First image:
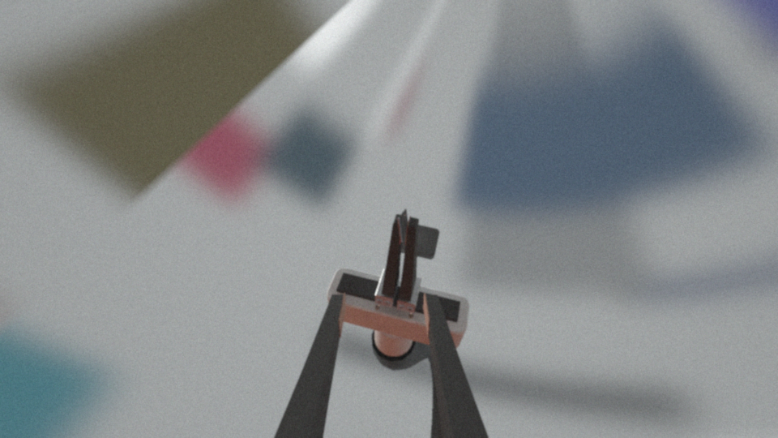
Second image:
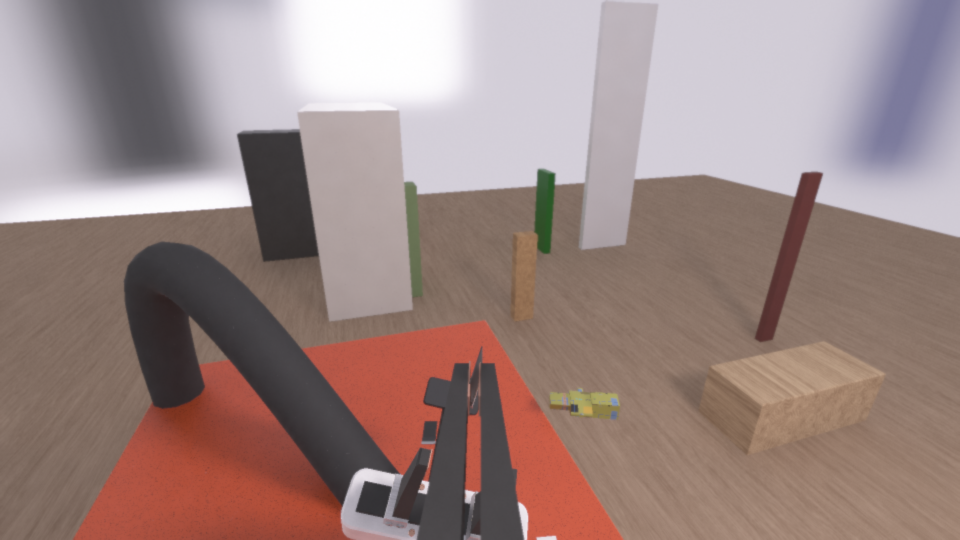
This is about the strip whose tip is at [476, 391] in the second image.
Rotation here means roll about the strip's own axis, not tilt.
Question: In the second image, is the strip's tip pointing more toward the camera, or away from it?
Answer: Away

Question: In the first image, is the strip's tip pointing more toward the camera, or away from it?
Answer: Toward

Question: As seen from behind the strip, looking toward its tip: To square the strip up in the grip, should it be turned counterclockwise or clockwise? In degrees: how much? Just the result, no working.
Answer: 18° counterclockwise
